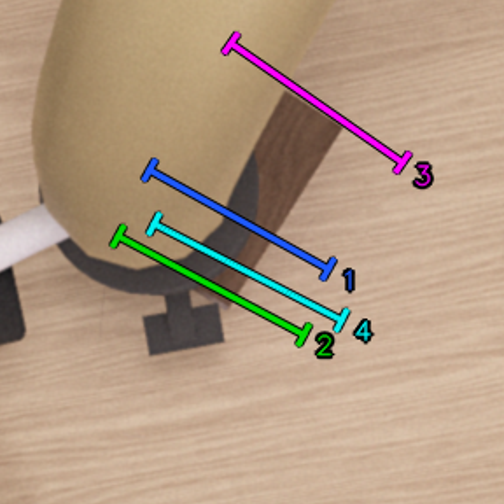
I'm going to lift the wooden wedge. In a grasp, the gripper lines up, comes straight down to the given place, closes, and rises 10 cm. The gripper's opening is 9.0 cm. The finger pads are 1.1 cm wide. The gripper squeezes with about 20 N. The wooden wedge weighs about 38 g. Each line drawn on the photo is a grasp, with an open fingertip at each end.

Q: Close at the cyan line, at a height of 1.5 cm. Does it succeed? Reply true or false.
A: true
